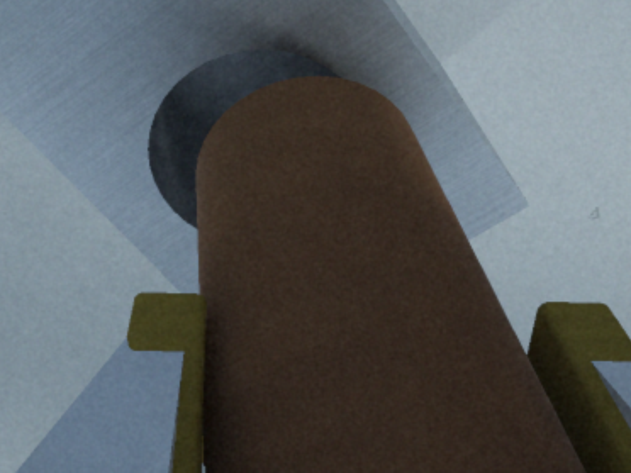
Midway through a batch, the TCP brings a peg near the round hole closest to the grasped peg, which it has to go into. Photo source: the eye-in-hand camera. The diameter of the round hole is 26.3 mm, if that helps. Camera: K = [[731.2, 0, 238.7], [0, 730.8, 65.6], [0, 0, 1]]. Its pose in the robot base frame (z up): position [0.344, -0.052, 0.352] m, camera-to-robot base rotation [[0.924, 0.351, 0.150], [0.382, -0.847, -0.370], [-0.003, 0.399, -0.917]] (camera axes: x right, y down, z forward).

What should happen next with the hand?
Tilt the peg's back end 3.6 degrees left and 5.1 degrees toward the camera, pivoting on its leading end. Shift the peg 4.9 mm left. Then slide it straight in.

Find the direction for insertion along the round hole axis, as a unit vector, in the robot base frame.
[0.00, 0.00, -1.00]

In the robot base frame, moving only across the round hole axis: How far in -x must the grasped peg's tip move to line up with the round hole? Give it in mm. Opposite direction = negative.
4.4

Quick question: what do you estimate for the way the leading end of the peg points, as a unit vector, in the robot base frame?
[-0.10, 0.05, -0.99]

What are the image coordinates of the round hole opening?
[260, 153]

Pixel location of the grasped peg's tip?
[304, 162]

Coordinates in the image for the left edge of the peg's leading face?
[214, 174]

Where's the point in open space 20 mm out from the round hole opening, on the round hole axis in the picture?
[265, 265]

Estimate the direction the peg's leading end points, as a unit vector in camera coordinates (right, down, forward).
[-0.07, -0.47, 0.88]

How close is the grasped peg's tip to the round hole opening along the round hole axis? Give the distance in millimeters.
2.5 mm

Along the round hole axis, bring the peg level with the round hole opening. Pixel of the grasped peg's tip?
[303, 151]

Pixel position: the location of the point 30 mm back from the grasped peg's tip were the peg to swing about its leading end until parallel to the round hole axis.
[336, 369]

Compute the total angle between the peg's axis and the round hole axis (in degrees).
6.2 degrees
